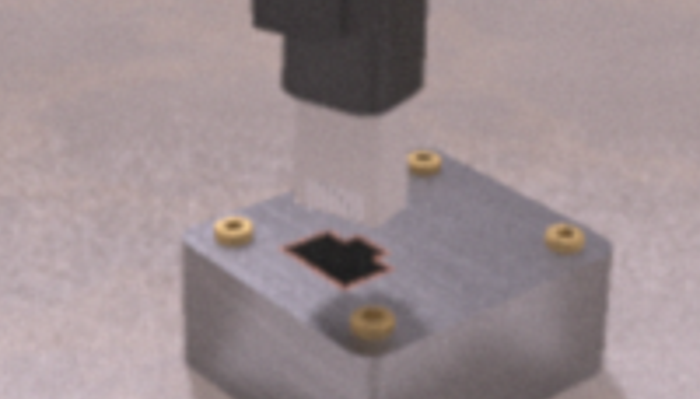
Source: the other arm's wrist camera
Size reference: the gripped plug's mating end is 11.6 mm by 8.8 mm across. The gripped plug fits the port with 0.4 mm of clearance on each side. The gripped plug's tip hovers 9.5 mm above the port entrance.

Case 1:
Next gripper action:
Turn the gripped plug 18 deg clockwise, as seen from its top. Move the gripped plug 1 mm to the left and 4 mm away from the viewer. Then push it straight in.
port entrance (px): (336, 259)
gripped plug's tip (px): (350, 205)
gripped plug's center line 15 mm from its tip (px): (353, 90)
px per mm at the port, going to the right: 8.2
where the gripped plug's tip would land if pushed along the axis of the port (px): (347, 275)
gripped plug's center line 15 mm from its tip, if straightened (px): (353, 90)
